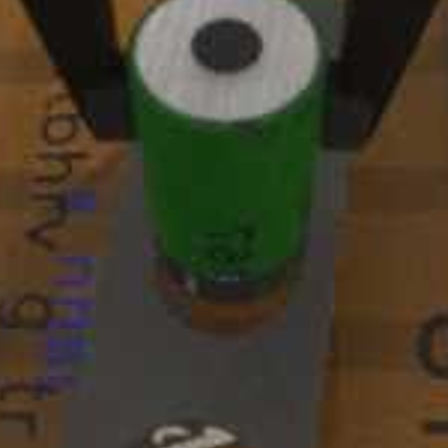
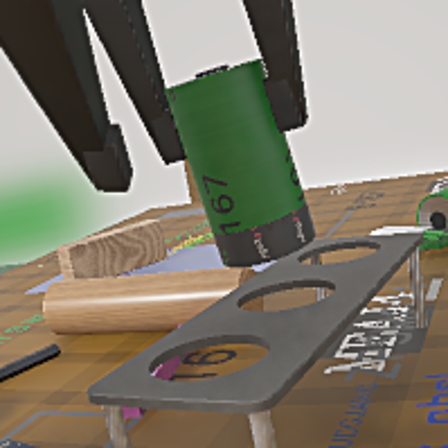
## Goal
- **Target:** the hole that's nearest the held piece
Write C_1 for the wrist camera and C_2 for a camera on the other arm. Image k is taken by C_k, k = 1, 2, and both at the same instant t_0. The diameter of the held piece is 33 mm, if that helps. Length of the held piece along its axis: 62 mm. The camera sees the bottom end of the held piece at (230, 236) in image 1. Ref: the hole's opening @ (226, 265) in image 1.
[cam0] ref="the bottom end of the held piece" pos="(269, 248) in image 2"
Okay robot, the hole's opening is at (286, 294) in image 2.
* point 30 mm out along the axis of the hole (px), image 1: (207, 209)
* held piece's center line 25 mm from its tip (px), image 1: (229, 172)
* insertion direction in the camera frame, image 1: [0.12, 0.49, 0.86]
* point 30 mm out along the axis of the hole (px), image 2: (271, 208)
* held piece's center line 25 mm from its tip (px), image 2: (246, 178)
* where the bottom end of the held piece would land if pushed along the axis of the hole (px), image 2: (277, 295)
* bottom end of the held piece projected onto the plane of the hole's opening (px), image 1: (239, 266)
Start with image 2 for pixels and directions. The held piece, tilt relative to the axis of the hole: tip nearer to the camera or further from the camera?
further
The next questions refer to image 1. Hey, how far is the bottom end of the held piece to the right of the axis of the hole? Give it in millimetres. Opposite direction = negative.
3
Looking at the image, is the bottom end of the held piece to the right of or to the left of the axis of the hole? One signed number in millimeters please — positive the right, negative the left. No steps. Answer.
3
